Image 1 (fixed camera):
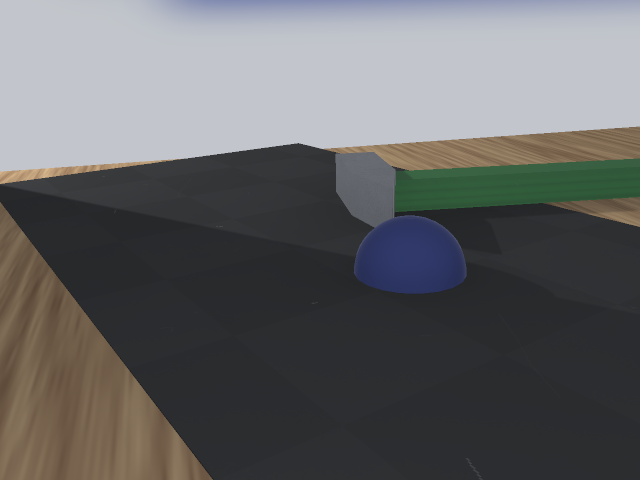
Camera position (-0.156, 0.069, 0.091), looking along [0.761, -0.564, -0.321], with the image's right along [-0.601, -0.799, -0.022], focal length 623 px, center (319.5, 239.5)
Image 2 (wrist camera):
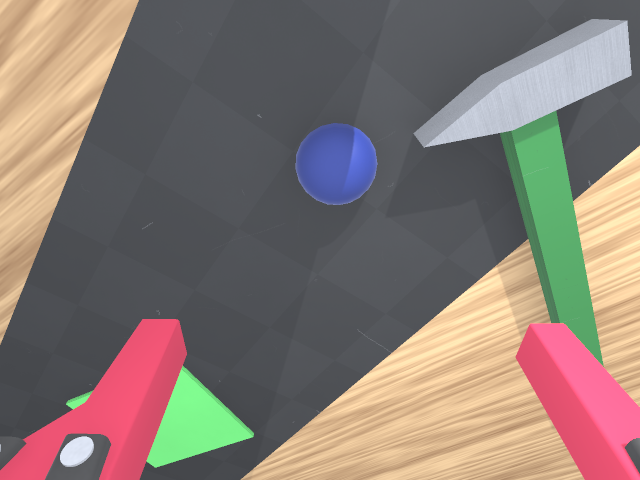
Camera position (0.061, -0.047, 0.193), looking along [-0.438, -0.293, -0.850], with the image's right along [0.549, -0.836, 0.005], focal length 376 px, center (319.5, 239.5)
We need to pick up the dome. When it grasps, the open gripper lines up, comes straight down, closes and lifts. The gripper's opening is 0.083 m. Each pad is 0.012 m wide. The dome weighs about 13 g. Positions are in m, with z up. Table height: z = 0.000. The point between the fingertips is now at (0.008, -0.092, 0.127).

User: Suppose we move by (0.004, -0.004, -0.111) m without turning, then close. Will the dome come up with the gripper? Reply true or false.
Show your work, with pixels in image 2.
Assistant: Open fingertips: (262, 168) and (430, 171)
Their height above the table: 0.017 m
Way in: clear.
The fingers overlap it by 0.005 m from their tips.
They meet a corner or a slope.
That's too steep for friction to hold.
Answer: false

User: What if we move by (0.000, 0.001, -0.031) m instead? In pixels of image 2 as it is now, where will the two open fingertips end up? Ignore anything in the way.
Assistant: (210, 262) and (474, 266)

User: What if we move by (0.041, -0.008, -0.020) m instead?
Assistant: (303, 191) and (633, 197)

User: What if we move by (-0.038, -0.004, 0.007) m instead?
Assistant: (134, 443) and (434, 445)
